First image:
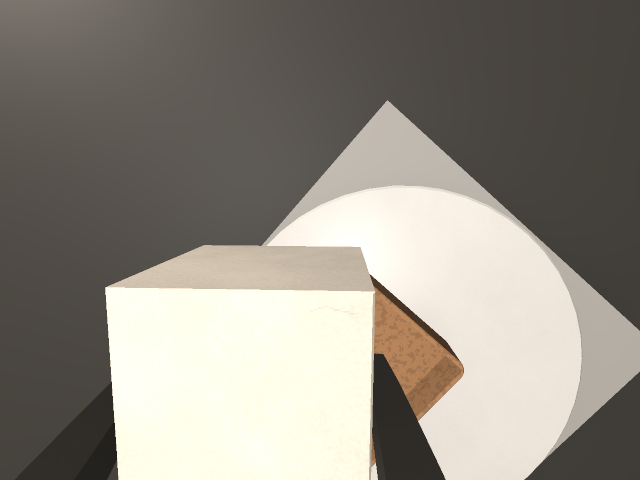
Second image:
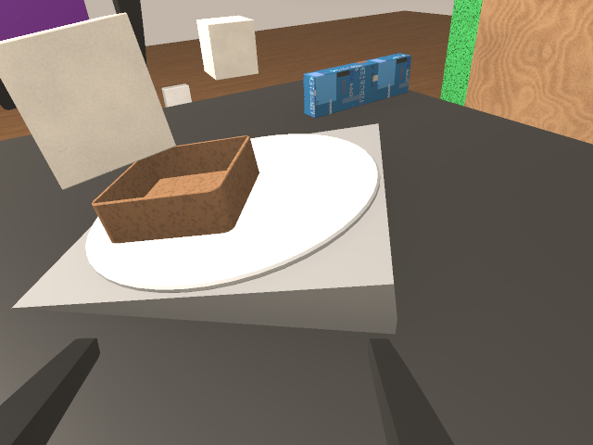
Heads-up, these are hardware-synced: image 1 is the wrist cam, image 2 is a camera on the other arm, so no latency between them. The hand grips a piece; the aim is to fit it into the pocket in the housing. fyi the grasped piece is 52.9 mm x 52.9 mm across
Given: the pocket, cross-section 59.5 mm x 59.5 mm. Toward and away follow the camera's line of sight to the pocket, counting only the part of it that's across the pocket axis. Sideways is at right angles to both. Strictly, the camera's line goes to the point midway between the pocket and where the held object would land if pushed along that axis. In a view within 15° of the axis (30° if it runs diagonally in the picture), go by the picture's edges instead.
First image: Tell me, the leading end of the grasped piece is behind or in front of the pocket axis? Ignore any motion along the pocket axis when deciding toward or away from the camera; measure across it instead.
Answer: in front
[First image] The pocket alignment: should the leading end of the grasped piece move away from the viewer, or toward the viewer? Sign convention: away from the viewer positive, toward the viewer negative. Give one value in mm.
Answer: 20.9
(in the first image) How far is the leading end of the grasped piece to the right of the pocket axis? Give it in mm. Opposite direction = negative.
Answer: -26.8
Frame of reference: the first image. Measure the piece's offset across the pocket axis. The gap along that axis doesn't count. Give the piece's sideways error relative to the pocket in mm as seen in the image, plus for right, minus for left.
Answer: -26.8 mm
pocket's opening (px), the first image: [349, 375]
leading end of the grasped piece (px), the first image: [282, 321]
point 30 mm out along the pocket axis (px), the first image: [352, 421]
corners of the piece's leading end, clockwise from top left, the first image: [204, 244], [360, 246], [357, 395], [209, 391]
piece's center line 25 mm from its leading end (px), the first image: [270, 350]
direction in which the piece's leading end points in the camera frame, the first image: [0.04, -0.13, 0.99]
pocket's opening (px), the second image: [177, 166]
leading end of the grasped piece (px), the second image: [111, 154]
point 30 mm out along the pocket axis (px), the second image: [154, 107]
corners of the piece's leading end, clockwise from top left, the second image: [51, 161], [147, 127], [176, 146], [62, 190]
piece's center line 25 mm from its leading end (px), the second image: [88, 106]
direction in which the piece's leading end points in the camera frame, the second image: [0.20, 0.83, 0.51]
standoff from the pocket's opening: 10.3 mm
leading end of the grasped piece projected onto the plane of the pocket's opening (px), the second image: [119, 172]
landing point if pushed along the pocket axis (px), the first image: [286, 312]
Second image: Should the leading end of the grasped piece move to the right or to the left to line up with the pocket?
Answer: right
